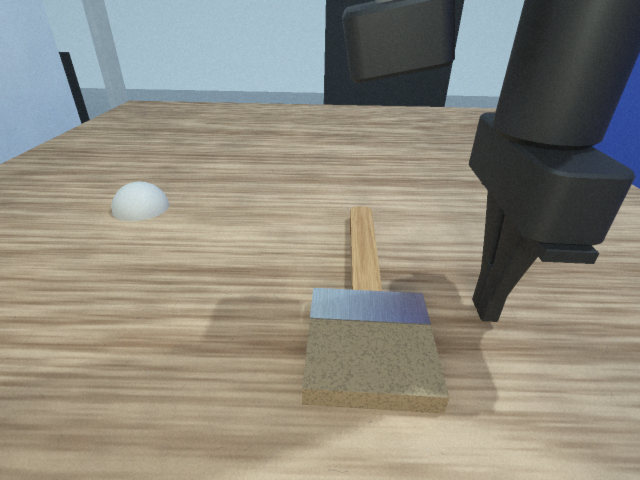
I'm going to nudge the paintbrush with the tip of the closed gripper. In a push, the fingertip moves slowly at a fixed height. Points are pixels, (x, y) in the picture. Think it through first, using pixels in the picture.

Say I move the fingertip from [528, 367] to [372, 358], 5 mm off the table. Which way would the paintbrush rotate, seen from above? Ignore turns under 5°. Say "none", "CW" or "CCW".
Center of mass: [367, 302]
Looking along the push, its line passes 42 mm left of the center of mass.
Pushing on the left turns it clockwise.
Answer: CW
